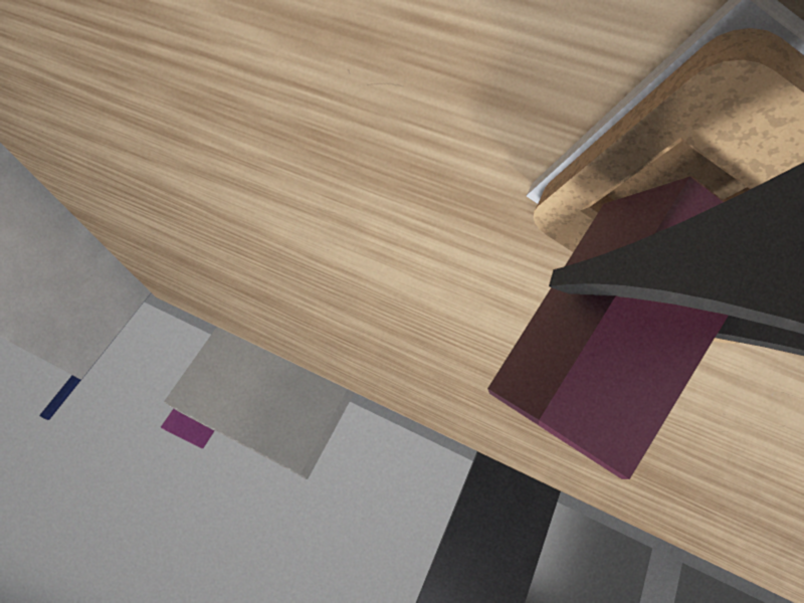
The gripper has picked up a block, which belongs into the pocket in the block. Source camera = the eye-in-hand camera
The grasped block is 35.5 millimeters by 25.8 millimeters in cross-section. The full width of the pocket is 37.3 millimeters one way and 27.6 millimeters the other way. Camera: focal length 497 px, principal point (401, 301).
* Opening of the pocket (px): (665, 207)
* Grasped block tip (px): (680, 216)
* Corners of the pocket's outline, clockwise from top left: (587, 211), (680, 145), (762, 203), (654, 255)
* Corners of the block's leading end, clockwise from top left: (609, 202), (692, 176), (768, 235), (670, 247)
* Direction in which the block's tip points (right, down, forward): [0.54, -0.84, 0.06]
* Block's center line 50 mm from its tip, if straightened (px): (632, 381)
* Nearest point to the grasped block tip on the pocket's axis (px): (656, 238)
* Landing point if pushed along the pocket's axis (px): (689, 184)
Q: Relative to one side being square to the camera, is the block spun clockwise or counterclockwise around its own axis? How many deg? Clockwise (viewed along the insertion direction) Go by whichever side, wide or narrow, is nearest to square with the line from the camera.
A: Clockwise, 28.9°
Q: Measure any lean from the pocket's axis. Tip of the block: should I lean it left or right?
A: Left.
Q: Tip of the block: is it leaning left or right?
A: Right.
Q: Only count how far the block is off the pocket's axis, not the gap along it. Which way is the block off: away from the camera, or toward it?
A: toward
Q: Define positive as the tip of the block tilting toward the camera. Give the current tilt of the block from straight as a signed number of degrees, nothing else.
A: 15.7
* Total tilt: 20.5°
